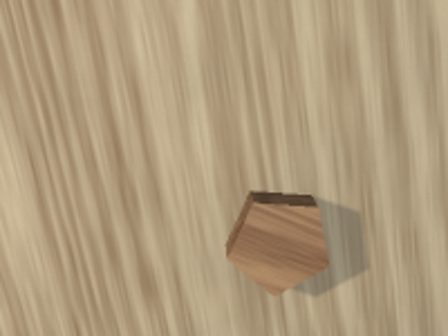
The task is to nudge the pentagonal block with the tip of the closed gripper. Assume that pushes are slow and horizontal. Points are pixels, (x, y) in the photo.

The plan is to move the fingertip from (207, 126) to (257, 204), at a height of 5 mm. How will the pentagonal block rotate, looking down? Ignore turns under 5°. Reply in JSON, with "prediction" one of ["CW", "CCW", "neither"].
{"prediction": "neither"}
